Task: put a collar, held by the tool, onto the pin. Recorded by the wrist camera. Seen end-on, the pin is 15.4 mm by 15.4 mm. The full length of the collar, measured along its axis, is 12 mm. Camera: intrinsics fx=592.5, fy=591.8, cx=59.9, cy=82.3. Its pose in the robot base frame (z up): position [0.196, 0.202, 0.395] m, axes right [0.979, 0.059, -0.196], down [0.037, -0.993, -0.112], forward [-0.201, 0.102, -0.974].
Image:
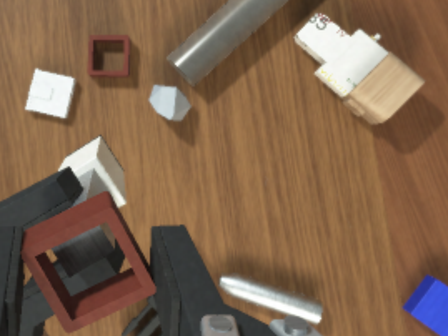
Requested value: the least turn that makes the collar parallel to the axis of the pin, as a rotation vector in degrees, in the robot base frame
[-10, -6, 1]

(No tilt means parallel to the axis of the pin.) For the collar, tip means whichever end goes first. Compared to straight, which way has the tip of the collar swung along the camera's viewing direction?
Toward the camera

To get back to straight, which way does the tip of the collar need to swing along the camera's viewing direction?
Away from the camera

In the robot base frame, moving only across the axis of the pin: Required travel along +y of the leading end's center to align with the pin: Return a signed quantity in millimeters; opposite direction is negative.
+1.4

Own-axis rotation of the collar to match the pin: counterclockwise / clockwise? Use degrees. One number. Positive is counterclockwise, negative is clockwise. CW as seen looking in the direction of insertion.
+6

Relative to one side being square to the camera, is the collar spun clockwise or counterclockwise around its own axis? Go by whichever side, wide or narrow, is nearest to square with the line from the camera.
Counterclockwise

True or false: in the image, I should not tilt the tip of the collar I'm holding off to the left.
True

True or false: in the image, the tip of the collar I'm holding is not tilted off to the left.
False

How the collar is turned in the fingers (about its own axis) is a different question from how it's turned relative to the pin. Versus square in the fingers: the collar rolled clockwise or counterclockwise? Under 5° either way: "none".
Counterclockwise

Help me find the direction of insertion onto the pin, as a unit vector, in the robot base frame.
[-0.11, 0.12, -0.99]

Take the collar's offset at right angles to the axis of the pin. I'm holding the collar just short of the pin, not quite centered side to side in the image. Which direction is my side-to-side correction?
Leftward.

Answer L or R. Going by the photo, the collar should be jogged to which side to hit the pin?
L

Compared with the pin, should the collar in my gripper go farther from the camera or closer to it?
It should go closer to the camera.

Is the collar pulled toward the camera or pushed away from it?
pushed
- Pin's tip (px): [77, 240]
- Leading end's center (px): [86, 250]
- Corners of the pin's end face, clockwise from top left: [40, 231], [85, 203], [115, 249], [69, 277]
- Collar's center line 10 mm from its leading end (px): [88, 268]
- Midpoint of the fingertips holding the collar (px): [86, 251]
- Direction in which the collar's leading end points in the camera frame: [0.00, -0.20, 0.98]
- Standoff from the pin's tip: 3.7 mm
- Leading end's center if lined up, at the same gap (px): [76, 244]
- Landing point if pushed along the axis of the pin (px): [87, 246]
